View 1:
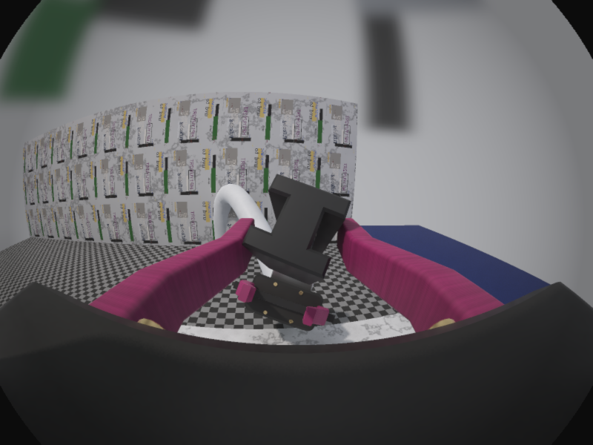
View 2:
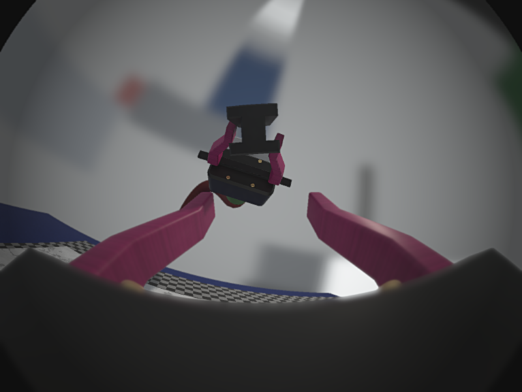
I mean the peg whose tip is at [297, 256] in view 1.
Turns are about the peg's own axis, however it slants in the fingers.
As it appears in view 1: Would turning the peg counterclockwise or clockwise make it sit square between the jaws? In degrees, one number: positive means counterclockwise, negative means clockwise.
+22

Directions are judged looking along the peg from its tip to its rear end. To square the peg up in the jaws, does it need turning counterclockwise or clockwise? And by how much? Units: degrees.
Clockwise, 22 deg

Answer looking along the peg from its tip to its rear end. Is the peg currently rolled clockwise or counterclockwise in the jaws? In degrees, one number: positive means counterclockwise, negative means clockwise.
+22

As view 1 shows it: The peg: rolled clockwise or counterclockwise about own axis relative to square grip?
Clockwise
